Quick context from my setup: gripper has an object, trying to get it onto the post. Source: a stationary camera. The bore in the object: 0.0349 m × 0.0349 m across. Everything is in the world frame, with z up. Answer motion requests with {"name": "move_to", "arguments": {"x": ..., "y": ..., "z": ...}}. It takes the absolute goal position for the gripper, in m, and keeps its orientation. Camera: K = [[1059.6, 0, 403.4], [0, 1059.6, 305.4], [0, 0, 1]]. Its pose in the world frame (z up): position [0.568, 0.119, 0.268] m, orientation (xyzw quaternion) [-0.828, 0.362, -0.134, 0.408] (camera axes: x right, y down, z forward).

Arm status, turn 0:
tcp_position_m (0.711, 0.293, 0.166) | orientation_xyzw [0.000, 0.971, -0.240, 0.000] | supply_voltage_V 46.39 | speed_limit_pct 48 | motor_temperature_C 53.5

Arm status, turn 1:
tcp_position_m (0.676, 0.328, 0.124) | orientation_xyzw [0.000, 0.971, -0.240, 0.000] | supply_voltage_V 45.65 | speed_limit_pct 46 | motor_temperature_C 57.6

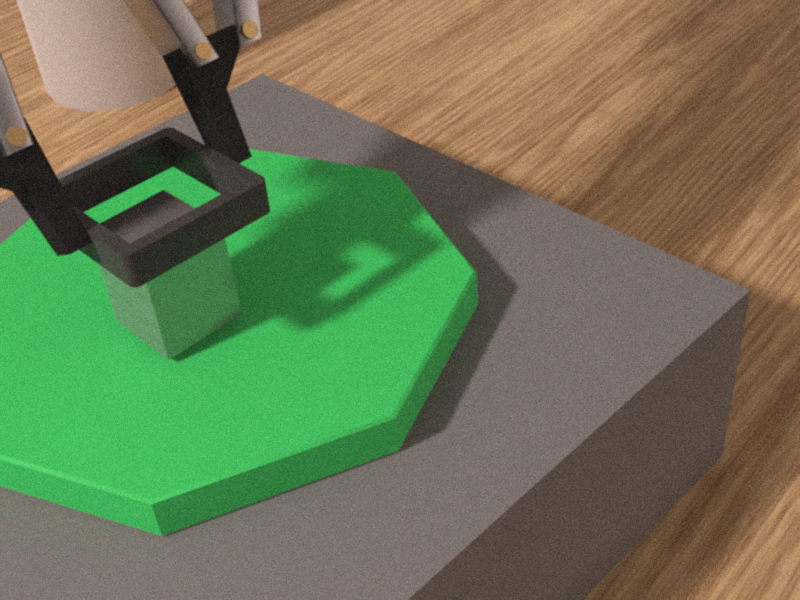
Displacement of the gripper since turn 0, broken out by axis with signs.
(-0.035, 0.035, -0.042)
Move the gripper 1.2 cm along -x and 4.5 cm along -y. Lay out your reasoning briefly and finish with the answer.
Now at (0.676, 0.328, 0.124)
Move by (-0.012, -0.045, 0.000)
x: 0.676 - 0.012 = 0.664
y: 0.328 - 0.045 = 0.283
z: 0.124 + 0.000 = 0.124
Answer: {"name": "move_to", "arguments": {"x": 0.664, "y": 0.283, "z": 0.124}}
